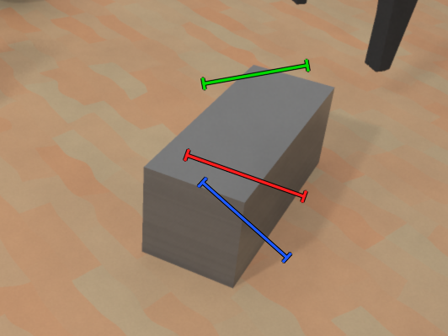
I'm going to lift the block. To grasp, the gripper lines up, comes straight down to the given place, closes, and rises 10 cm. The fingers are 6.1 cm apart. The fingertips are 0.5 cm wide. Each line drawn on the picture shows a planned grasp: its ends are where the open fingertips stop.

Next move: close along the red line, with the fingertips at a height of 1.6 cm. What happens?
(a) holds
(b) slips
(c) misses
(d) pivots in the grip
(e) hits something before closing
a
